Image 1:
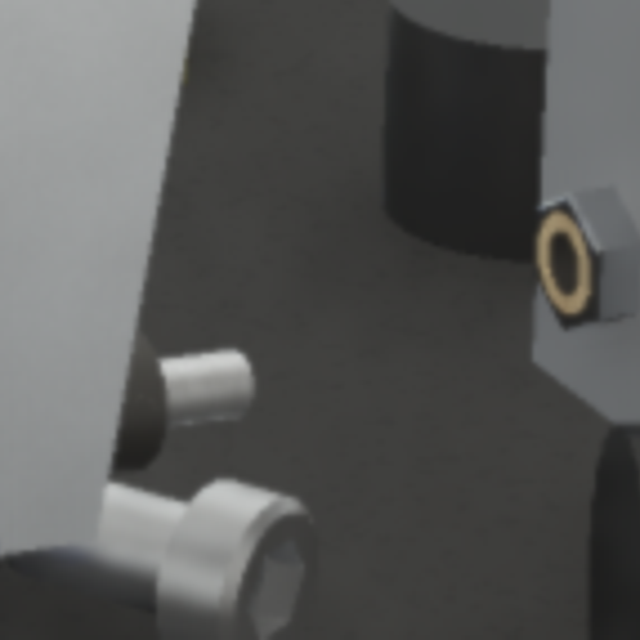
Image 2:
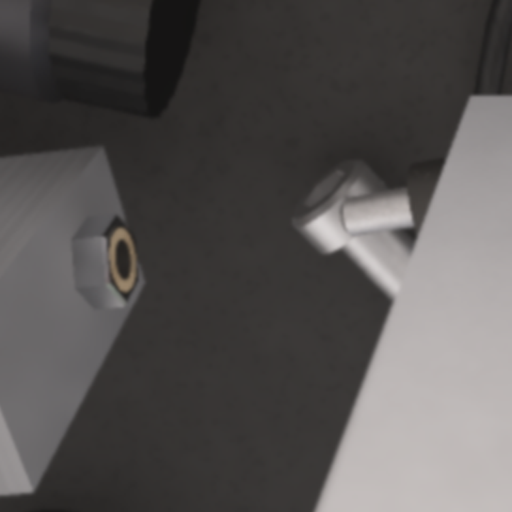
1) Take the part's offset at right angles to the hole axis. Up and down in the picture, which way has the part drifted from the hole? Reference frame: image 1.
Down
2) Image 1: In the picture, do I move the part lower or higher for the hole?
Move it higher in the picture.
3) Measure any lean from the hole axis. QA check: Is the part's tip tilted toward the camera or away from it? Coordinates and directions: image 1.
The tip is tilted 8.6° away from the camera.
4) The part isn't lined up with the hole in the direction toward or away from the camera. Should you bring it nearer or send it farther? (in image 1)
Nearer
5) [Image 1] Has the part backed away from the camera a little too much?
Yes
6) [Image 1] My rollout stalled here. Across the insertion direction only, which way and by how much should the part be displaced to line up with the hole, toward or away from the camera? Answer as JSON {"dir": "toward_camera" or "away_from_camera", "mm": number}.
{"dir": "toward_camera", "mm": 2.7}
